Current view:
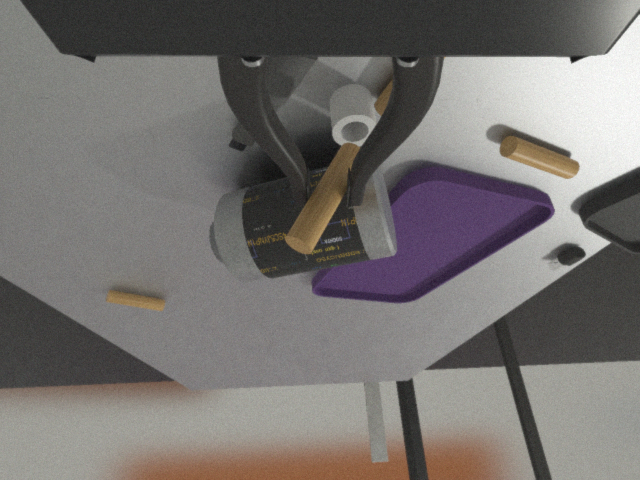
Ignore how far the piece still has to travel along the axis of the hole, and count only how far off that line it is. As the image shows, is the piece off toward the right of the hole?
No
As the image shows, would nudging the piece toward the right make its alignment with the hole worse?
No
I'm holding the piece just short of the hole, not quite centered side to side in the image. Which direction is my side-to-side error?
Leftward.
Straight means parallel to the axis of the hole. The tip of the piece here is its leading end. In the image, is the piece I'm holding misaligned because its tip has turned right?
Yes
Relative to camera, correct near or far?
Near
